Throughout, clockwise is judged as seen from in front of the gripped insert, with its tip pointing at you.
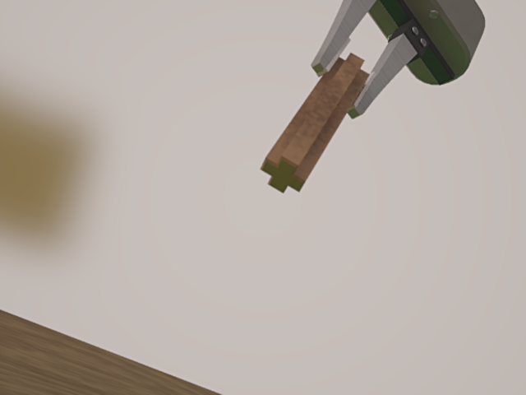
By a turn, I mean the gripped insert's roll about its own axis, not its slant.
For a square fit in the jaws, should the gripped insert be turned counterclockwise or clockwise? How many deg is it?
Clockwise, 27 deg

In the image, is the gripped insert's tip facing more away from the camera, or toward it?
Toward

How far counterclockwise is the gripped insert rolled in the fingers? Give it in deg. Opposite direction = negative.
27
